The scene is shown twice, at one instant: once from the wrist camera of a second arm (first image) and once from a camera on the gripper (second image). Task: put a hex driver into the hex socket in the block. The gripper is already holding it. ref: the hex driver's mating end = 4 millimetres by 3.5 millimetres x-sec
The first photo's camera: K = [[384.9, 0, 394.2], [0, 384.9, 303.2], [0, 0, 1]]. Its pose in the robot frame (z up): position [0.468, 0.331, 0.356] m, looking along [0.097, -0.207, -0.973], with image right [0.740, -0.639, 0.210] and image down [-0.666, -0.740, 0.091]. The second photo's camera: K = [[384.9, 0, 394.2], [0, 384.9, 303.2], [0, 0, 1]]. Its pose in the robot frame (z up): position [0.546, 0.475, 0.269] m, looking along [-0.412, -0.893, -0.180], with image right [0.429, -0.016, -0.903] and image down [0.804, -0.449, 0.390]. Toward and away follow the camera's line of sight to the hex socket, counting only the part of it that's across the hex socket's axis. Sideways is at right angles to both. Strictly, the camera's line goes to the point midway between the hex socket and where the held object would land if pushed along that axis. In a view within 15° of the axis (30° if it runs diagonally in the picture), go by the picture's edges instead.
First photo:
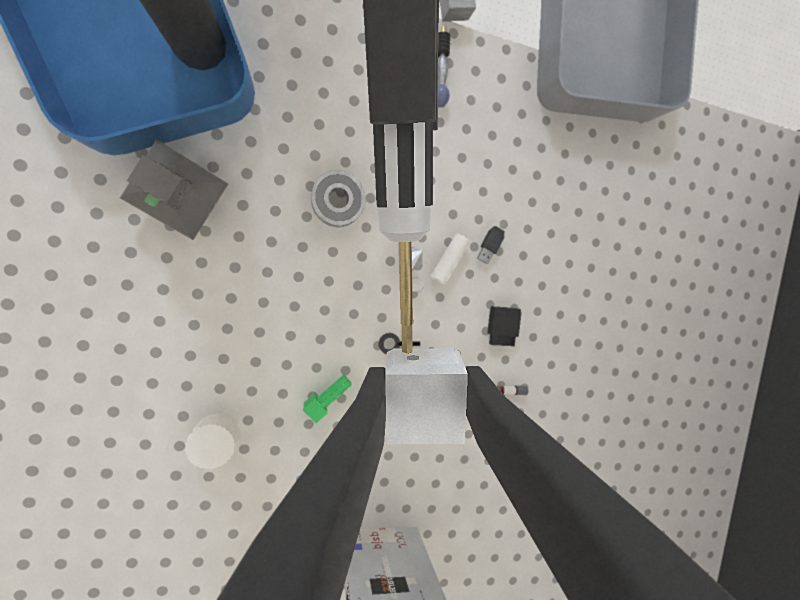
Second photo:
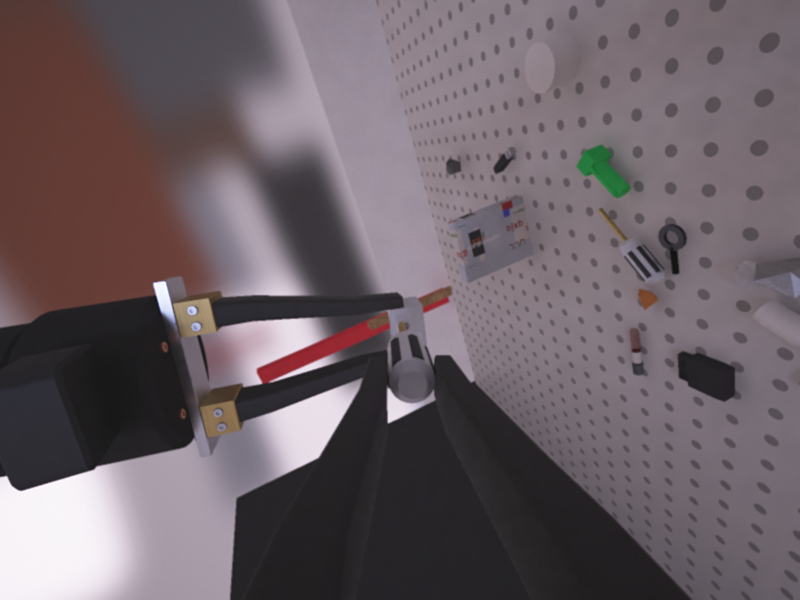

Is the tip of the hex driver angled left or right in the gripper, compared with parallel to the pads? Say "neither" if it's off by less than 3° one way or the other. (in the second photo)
neither
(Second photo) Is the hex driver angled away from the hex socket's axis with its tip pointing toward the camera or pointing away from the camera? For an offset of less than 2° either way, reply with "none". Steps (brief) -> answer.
If it were straight, the hex driver would be seen about 16° from end-on
It's seen about 15° from end-on
Its tail end leans 16 - 15 = 1° toward the camera, so its tip points away from the camera
Final answer: none
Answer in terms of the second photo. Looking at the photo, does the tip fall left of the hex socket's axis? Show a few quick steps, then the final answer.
Tip at (401, 324), hex socket at (405, 326)
Gap along the axis ≈ 3.4 mm
Pushed straight in, it lands at (400, 323)
Its miss has a component of 3.4 px left
Scale that way ≈ 1.87 px/mm
Offset = 3.4 / 1.87 = 1.8 mm
Final answer: yes
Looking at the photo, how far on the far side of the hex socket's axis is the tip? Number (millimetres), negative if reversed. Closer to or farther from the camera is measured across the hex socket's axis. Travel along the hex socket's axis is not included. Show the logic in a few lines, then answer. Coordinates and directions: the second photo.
The second photo: tip at (401, 324), hex socket at (405, 326)
The first photo: tip at (407, 351), hex socket at (413, 357)
Let g be the gap along the axis, d the offset away from the second photo's camera, and s the offset to the right in the second photo
s ≈ -1.8 mm
In the second photo it looks -1.5 mm out along the axis: 0.28 g + 0.96 d + 0.02 s = -1.5
In the first photo it looks 2.1 mm out along the axis: 0.91 g + 0.11 d + 0.4 s = 2.1
Solving: g = 3.4 mm, d = -2.5 mm
Final answer: -2.5
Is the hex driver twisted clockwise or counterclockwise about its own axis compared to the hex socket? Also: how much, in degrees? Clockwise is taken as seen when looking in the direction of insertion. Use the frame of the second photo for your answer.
Unclear from this view: somewhere between 15° clockwise and 16° counterclockwise. I'd look again from closer, or from another side.
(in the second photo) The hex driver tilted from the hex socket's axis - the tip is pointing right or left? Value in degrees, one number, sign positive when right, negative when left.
2
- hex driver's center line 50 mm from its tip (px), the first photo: (403, 195)
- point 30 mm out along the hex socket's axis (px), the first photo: (413, 271)
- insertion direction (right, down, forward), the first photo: [0.01, 0.96, 0.28]
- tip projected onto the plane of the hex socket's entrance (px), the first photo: (407, 360)
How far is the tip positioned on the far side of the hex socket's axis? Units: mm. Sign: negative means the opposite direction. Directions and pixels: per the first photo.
-2.4
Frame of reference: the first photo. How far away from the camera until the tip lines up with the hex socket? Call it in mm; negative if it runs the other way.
2.4
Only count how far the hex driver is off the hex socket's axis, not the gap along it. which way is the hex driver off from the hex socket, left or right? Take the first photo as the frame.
left
